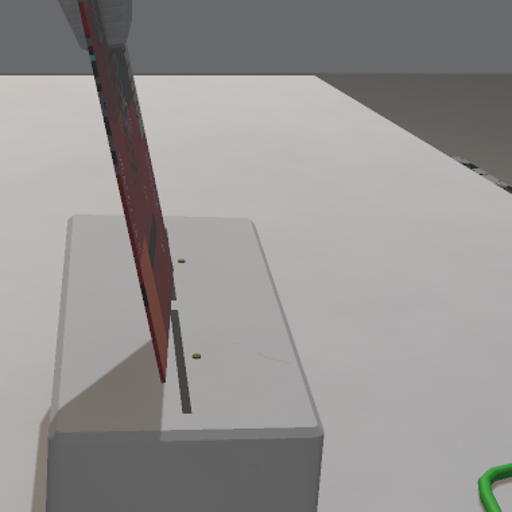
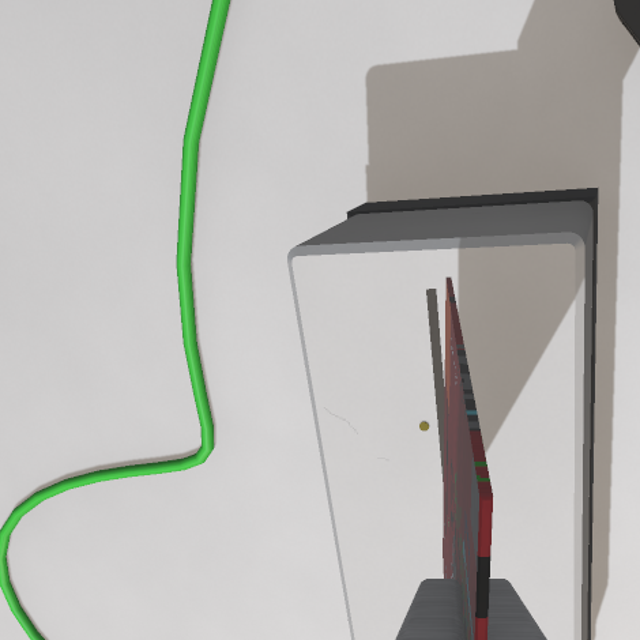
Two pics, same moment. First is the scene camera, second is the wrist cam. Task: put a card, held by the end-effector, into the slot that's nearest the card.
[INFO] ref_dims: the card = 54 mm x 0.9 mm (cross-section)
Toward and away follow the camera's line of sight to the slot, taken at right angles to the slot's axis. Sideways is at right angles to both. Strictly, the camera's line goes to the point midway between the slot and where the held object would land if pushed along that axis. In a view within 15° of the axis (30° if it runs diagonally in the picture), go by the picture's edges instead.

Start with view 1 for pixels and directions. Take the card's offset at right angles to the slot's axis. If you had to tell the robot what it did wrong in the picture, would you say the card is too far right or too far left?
I'd say it's too far left.
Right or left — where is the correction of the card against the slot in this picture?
Right
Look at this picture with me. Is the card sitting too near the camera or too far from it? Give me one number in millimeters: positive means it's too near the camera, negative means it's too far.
+5.0 mm
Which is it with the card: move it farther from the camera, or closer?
Move it farther from the camera, 5.0 mm.
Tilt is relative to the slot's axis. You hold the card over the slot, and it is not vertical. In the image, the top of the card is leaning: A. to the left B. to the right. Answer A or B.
A
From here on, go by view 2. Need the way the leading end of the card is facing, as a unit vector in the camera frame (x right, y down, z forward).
[0.00, -0.42, 0.91]
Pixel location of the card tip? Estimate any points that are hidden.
[446, 426]
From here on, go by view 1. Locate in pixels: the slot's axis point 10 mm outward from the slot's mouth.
[182, 316]
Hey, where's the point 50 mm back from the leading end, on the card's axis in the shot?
[123, 111]
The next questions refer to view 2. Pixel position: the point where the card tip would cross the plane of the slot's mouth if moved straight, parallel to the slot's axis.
[457, 404]
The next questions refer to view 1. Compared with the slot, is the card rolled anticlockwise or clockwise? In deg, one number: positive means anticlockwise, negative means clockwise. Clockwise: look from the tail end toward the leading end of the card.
-5
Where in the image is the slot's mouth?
[180, 357]
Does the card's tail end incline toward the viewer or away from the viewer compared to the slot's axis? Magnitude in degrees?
toward, 4°
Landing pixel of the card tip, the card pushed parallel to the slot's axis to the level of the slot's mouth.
[165, 366]
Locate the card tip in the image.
[168, 321]
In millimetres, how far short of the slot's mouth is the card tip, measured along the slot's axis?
10.8 mm
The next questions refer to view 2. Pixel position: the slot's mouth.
[442, 426]
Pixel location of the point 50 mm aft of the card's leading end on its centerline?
[457, 567]
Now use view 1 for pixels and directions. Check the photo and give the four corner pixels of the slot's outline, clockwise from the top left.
[170, 310], [178, 310], [191, 412], [182, 412]
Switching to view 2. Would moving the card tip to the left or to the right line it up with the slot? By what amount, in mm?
left, 0.7 mm
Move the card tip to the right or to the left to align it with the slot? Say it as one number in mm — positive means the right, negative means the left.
-0.7
